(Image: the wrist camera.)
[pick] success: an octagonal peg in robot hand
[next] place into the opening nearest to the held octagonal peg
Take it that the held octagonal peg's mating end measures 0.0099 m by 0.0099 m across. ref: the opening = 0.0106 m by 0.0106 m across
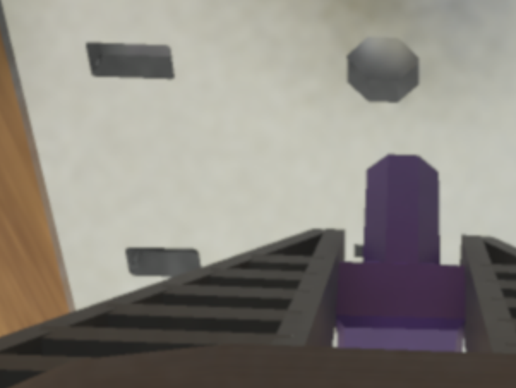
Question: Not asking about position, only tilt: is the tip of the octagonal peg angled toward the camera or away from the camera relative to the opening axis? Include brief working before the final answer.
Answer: If it were straight, the octagonal peg would be seen about 34° from end-on
It's seen about 43° from end-on
Its rear end leans 43 - 34 = 9° away from the camera, so its tip points toward the camera
So: toward

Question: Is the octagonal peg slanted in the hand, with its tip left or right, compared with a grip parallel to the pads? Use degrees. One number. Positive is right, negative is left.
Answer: -1

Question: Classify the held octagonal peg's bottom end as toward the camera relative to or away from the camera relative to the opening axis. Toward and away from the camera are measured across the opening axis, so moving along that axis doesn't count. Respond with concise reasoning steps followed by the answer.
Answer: Tip at [402, 178], opening at [383, 70]
Gap along the axis ≈ 19.7 mm
Pushed straight in, it lands at [403, 105]
Its miss has a component of 34.2 px away from the camera
Scale that way ≈ 5.99 px/mm
Offset = 34.2 / 5.99 = 5.7 mm
So: away
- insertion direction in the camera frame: [-0.05, -0.67, 0.74]
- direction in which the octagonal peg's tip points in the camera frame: [-0.04, -0.78, 0.63]
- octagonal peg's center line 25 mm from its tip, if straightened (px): [400, 293]
